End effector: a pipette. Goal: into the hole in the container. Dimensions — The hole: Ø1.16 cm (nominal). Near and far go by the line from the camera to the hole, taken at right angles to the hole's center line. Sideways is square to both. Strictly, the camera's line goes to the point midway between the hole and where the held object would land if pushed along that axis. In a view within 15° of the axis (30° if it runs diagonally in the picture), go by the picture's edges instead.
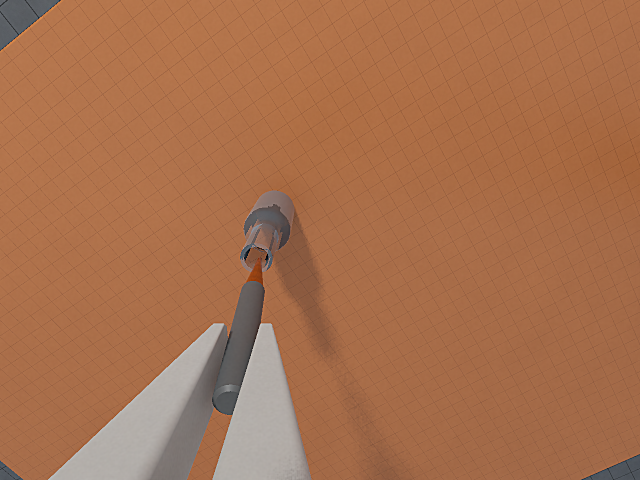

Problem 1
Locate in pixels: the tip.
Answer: [259, 259]
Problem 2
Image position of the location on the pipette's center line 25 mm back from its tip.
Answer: [254, 282]
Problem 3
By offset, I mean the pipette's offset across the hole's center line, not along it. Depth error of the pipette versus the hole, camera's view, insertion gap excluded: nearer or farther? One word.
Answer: nearer
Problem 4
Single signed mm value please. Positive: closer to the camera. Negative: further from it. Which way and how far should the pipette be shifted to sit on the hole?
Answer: -3.8
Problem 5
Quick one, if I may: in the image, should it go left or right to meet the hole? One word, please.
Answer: left
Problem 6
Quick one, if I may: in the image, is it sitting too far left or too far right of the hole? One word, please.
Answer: right
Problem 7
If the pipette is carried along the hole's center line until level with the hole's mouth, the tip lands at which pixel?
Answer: [261, 252]
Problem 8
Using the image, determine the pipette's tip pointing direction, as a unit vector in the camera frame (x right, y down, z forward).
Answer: [-0.07, -0.32, 0.94]
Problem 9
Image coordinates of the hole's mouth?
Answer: [256, 258]
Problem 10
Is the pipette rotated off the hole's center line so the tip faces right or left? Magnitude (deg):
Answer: Left, 3°
